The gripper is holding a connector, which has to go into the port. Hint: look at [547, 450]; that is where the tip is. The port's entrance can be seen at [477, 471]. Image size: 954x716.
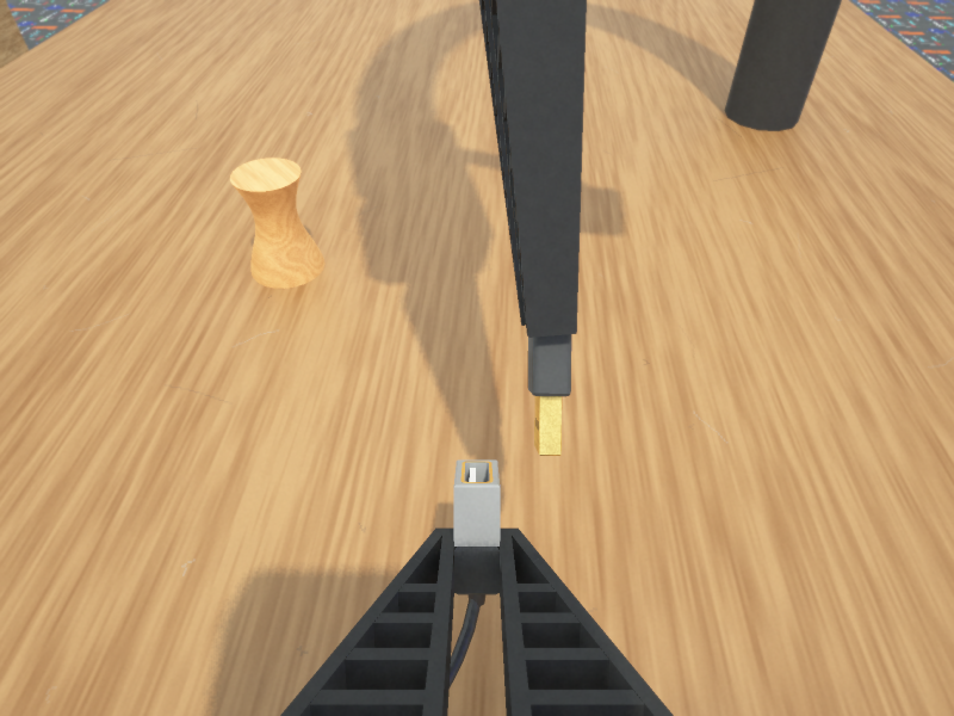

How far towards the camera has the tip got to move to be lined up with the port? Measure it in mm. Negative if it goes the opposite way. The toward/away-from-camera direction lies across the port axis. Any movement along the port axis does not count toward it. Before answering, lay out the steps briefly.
Tip at [547, 450], port at [477, 471]
Gap along the axis ≈ 5.5 mm
Pushed straight in, it lands at [546, 476]
Its miss has a component of 3.2 px towards the camera
Scale that way ≈ 1.58 px/mm
Offset = 3.2 / 1.58 = 2.0 mm
Answer: -2.0
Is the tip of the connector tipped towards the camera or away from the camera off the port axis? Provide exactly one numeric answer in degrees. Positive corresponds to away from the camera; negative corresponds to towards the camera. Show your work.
Tip at [547, 450]
20 mm back along its center line: [548, 354]
If it were straight, that would be at [548, 355]
The difference has a component of 2.0 px away from the camera
At about 0.77 px/mm, that's 2.0 / 0.77 = 2.6 mm
Its back end leans asin(2.6 / 20) = 7° that way, so its tip points towards the camera
Answer: -7
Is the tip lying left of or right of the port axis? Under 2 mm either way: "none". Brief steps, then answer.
Tip at [547, 450], port at [477, 471]
Gap along the axis ≈ 5.5 mm
Pushed straight in, it lands at [546, 476]
Its miss has a component of 69.7 px right
Scale that way ≈ 4.73 px/mm
Offset = 69.7 / 4.73 = 14.7 mm
Answer: right
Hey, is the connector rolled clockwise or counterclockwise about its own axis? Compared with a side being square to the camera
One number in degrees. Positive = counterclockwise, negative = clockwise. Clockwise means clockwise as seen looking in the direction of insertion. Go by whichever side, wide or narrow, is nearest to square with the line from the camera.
+6
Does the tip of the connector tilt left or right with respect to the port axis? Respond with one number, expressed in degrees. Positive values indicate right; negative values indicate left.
0
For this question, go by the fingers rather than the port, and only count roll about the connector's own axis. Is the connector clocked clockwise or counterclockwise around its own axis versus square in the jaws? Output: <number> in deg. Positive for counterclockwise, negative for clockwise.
0
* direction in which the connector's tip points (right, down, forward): [-0.01, 1.00, 0.02]
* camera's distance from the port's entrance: 13.7 cm
